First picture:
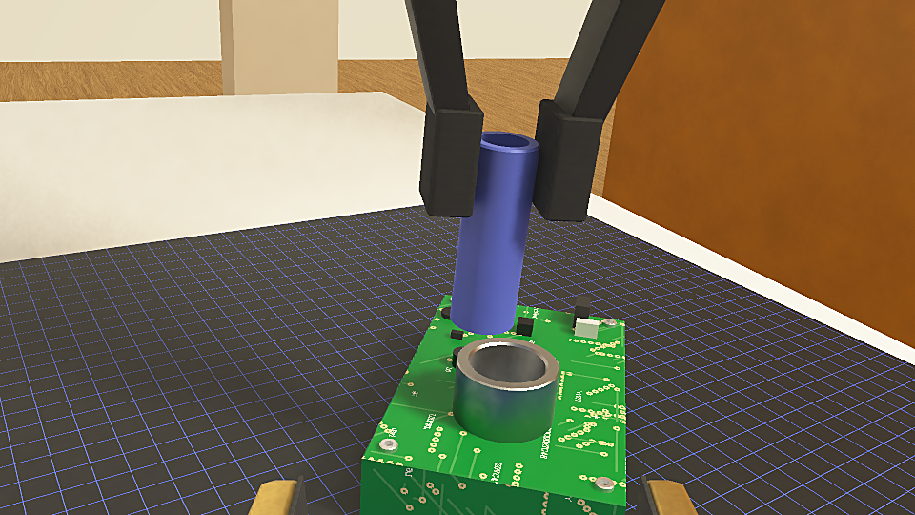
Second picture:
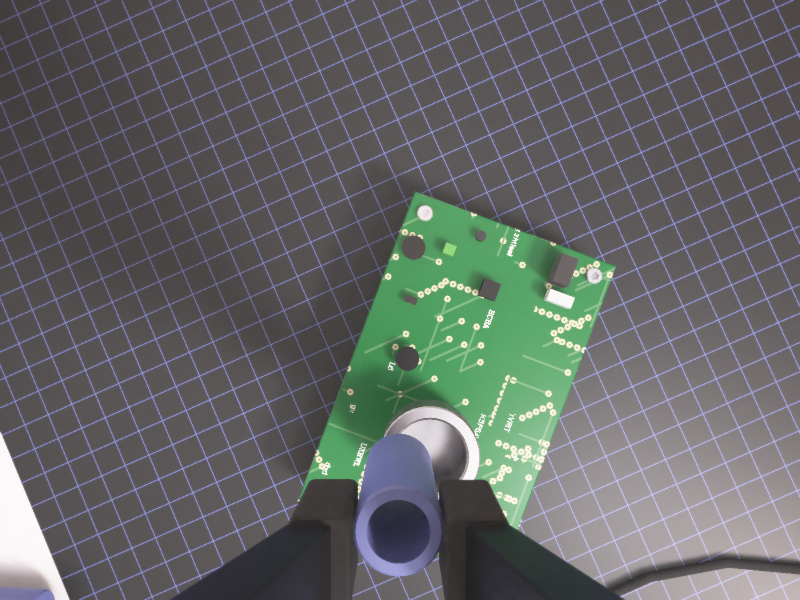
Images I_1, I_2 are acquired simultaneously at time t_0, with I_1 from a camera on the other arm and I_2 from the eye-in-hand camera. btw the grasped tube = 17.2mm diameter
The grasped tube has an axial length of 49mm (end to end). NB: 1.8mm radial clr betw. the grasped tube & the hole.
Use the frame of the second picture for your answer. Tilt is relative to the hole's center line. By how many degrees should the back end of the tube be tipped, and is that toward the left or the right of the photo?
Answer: 2°, toward the left.
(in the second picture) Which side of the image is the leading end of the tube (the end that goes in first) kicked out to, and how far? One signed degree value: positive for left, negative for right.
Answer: 2°
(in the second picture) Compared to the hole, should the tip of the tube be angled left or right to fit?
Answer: Right.
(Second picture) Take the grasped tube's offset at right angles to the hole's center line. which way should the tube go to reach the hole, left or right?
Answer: right
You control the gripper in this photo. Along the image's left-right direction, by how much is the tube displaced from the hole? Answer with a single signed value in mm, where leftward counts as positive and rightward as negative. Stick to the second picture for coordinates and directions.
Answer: +8.5 mm
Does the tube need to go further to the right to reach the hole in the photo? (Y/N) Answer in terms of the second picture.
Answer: Y
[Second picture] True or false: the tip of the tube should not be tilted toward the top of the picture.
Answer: True
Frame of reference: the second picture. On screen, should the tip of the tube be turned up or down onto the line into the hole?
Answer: down
